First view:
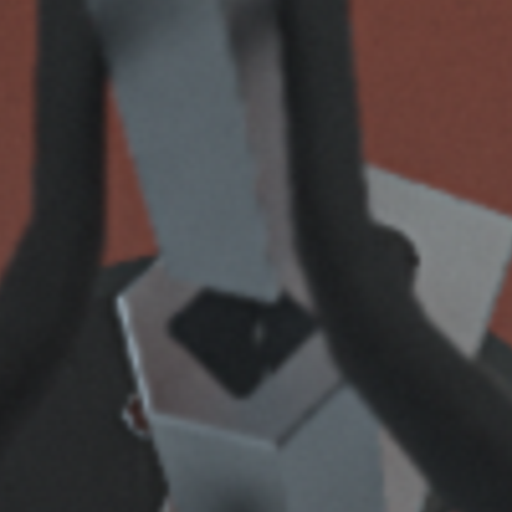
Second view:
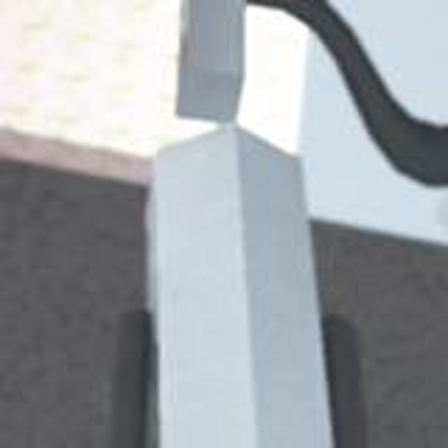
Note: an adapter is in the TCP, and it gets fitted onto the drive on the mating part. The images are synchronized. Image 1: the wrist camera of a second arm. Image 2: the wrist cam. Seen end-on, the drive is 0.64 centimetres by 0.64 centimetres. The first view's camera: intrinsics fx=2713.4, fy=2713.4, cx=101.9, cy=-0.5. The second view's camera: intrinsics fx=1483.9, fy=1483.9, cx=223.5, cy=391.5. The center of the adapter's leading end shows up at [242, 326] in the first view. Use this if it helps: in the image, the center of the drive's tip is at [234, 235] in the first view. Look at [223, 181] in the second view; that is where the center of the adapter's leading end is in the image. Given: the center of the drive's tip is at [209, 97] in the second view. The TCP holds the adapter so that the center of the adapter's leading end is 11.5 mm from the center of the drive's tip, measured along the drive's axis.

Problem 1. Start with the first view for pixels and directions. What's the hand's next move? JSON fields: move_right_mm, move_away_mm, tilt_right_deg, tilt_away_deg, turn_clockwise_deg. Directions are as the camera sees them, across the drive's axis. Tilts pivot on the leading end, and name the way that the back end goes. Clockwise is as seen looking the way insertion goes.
{"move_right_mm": 0.6, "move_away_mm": 1.4, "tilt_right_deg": 0, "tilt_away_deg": 4, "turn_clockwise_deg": 31}
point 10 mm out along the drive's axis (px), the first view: [246, 293]
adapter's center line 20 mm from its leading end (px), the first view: [266, 441]
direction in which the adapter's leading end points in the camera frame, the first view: [-0.12, -0.47, -0.87]
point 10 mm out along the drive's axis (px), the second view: [207, 167]
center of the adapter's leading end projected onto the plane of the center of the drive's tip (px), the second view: [225, 99]
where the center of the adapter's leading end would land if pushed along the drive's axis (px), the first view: [228, 261]
